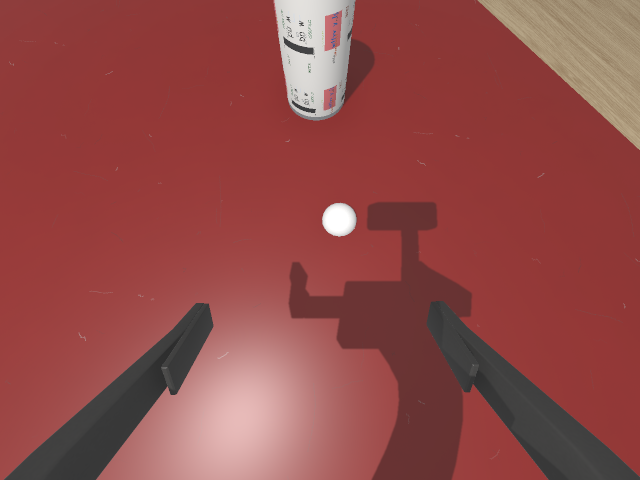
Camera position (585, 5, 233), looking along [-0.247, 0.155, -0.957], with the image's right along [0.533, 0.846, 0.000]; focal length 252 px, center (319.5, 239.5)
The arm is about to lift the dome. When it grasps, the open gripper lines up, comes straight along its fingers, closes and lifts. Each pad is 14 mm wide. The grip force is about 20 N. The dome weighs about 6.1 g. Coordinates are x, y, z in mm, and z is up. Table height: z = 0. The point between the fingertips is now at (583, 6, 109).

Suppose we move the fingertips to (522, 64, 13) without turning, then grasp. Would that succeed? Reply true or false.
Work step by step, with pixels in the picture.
Open fingertips: (282, 222) and (392, 221)
Their height above the table: 13 mm
Way in: clear.
The fingers overlap it by 3 mm from their tips.
They meet a corner or a slope.
That's too steep for friction to hold.
Answer: false

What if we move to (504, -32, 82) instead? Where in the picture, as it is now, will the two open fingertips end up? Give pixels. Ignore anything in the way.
(120, 236) and (283, 235)

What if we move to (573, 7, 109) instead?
(205, 292) and (416, 291)

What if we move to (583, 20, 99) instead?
(245, 298) and (443, 297)

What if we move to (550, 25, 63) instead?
(242, 256) and (391, 255)
